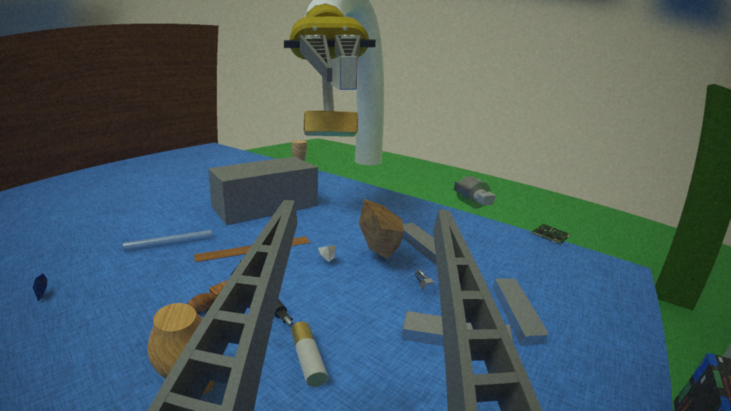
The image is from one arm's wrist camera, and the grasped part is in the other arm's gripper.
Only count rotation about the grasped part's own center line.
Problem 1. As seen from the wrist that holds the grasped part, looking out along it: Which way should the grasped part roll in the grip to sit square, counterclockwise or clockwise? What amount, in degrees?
0°
